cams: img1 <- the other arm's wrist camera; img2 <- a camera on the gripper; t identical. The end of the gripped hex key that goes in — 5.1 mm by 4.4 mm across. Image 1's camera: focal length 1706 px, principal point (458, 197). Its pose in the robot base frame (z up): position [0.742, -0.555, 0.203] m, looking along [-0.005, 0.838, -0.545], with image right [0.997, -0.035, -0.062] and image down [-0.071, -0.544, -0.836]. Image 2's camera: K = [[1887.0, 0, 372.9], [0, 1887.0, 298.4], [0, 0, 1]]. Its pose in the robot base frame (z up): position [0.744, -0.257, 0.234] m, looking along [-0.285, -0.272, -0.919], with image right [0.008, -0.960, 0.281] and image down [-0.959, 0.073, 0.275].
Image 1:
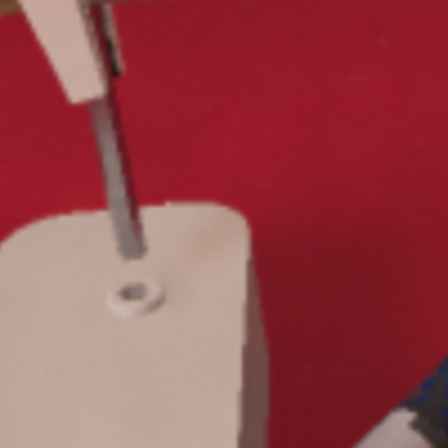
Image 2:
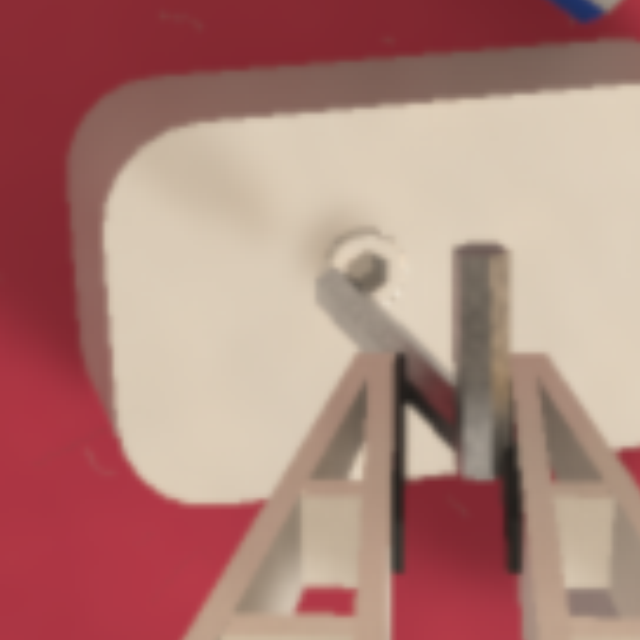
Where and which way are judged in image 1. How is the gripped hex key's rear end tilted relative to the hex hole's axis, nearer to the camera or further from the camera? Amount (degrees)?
0°

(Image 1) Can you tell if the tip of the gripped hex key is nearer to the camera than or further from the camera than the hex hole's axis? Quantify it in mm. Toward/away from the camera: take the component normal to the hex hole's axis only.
further, 5 mm

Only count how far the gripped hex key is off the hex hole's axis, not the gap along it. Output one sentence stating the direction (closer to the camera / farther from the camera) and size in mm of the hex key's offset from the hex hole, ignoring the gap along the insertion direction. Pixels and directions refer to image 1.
The hex key is 5 mm farther from the camera.

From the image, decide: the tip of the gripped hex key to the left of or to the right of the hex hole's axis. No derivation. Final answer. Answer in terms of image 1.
right

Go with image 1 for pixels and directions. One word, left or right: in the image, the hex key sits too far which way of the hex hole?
right
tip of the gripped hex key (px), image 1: (133, 254)
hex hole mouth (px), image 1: (134, 291)
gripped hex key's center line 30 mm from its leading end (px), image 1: (102, 104)
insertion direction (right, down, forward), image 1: [0.06, 0.84, 0.55]
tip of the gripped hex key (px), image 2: (333, 288)
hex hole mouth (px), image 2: (367, 273)
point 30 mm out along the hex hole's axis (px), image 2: (449, 351)
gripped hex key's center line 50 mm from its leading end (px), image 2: (480, 440)
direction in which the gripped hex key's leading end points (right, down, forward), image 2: [-0.28, -0.28, 0.92]
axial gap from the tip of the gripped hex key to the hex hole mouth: 4 mm
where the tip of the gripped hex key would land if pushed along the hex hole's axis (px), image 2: (323, 278)
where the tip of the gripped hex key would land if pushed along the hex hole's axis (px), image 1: (137, 274)
